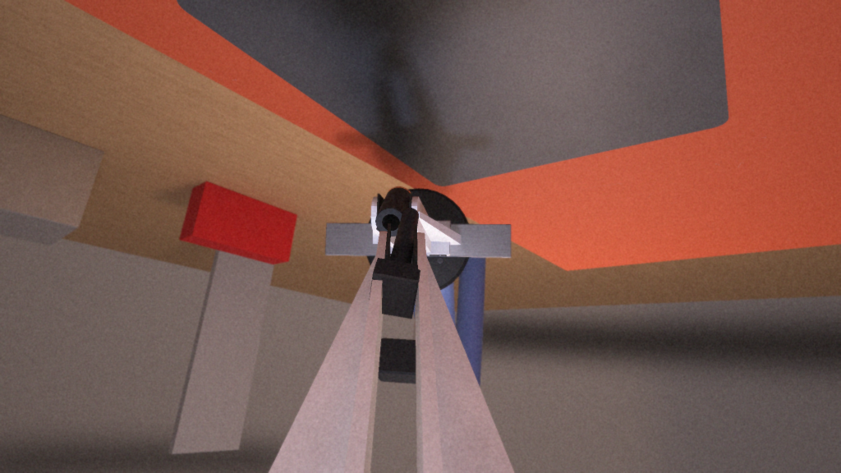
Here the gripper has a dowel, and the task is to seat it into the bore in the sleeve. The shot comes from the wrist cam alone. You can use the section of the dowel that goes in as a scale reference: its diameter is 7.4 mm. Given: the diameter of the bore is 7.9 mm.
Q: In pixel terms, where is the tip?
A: (410, 215)
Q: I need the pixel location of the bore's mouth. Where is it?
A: (390, 222)
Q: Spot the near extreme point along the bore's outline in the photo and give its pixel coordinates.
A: (393, 214)
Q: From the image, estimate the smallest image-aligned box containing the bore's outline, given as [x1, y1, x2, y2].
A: [382, 214, 399, 230]
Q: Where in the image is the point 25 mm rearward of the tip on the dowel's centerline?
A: (405, 239)
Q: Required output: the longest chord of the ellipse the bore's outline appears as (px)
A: 18 px
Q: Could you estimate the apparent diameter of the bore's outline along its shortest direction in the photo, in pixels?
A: 16 px
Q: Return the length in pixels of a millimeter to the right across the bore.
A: 2.3
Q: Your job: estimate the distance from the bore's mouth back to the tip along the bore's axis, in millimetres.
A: 0 mm
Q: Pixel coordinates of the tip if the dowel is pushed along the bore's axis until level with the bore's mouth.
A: (410, 215)
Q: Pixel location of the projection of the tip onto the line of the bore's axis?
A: (390, 223)
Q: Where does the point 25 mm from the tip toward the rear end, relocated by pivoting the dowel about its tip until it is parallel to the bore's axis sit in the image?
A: (403, 240)
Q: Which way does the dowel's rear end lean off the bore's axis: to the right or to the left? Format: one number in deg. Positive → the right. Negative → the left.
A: +1
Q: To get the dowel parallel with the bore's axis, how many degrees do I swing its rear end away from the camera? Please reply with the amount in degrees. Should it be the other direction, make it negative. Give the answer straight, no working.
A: +1
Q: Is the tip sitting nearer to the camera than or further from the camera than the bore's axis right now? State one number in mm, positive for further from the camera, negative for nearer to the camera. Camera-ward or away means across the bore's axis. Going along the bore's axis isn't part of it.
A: -6
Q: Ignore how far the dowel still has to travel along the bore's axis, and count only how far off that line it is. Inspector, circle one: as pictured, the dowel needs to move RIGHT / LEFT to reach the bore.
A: Left
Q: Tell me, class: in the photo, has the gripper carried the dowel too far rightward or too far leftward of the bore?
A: It has carried it too far rightward.
